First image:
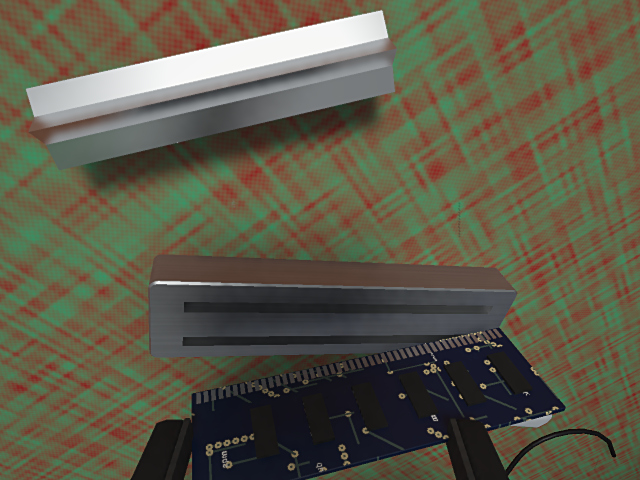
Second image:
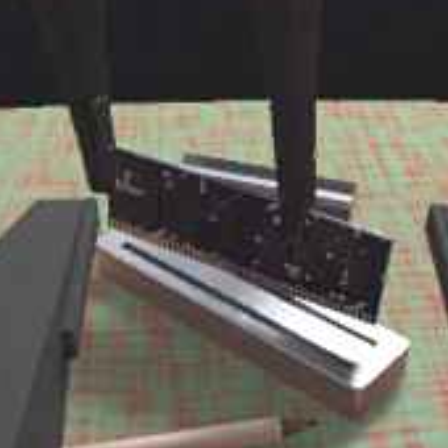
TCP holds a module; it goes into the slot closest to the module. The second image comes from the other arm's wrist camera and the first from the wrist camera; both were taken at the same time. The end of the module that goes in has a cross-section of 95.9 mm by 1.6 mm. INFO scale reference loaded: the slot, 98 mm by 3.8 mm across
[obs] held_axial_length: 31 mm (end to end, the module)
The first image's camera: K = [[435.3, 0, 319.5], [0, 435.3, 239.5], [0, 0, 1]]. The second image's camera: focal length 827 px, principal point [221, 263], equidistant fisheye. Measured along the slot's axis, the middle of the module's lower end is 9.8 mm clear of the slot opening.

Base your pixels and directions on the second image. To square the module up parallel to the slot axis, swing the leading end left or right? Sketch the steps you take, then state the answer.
Leading end at [233, 273]
30 mm back along its center line: [240, 189]
If it were straight, that would be at [234, 188]
The difference has a component of 5.5 px right
At about 3.42 px/mm, that's 5.5 / 3.42 = 1.6 mm
Its back end leans asin(1.6 / 30) = 3° that way, so its leading end points left
Answer: right
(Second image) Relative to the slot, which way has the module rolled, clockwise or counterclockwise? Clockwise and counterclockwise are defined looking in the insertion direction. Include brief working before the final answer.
Across its leading end, its midline runs from [115, 228] to [367, 323]
Matched to the slot, that would run from [134, 217] to [352, 339]
So it's rolled about 12° counterclockwise
Answer: counterclockwise
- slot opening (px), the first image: [343, 339]
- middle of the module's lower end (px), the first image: [356, 359]
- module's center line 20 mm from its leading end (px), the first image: [380, 417]
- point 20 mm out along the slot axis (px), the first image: [360, 392]
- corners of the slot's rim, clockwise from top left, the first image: [184, 336], [476, 334], [472, 342], [184, 346]
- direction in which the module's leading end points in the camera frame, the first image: [-0.25, -0.53, 0.81]
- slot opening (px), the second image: [226, 299]
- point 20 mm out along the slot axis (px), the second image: [226, 246]
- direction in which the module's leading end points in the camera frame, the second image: [-0.06, 0.82, 0.56]
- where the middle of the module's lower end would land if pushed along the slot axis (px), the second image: [233, 298]
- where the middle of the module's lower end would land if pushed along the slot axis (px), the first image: [348, 335]
